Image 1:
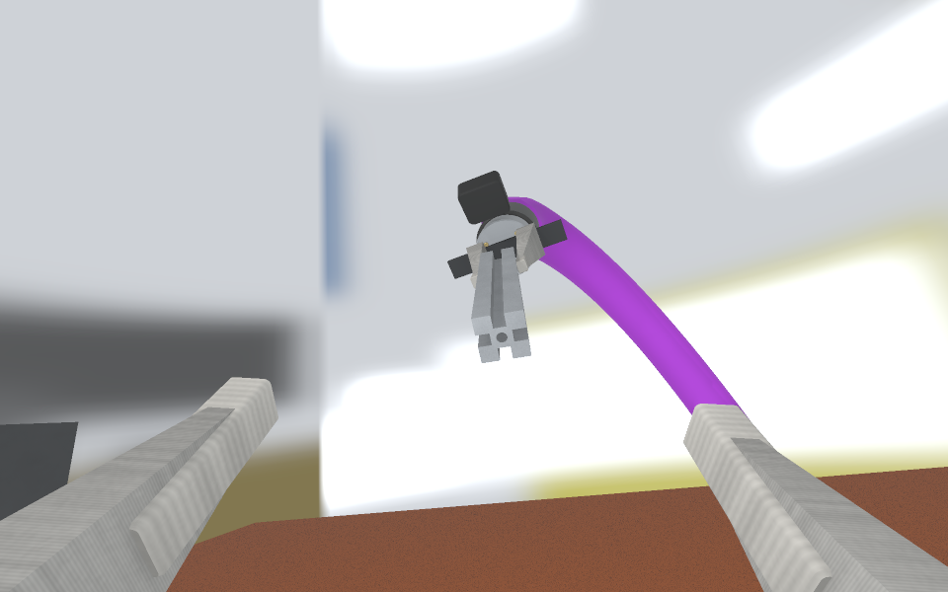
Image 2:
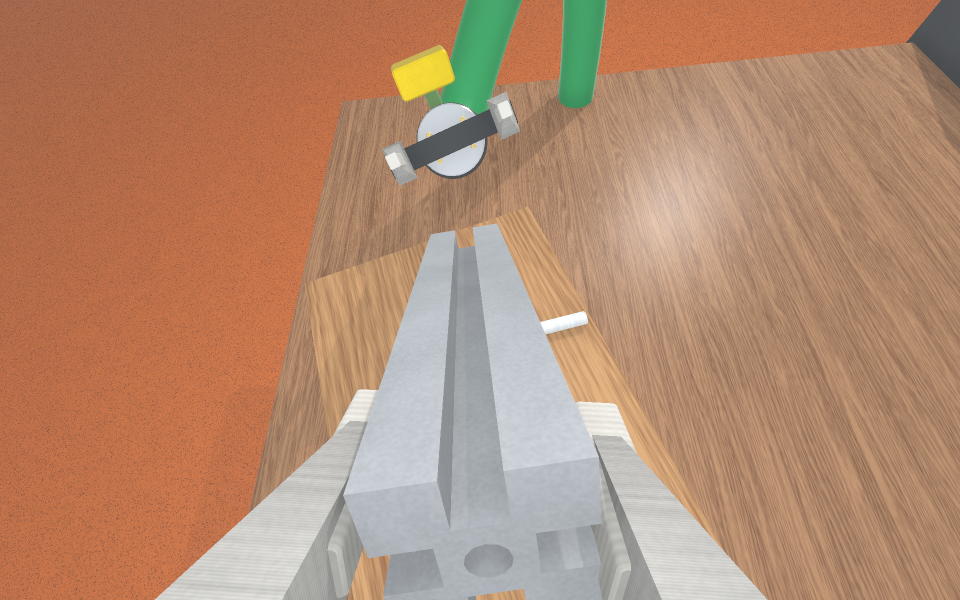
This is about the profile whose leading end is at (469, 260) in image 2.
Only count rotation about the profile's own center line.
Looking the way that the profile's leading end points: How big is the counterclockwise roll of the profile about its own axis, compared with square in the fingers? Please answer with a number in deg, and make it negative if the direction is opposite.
11
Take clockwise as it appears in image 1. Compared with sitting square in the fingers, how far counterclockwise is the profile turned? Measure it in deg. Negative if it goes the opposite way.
-11
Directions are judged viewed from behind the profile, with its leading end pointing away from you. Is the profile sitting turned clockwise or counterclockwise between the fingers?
Counterclockwise
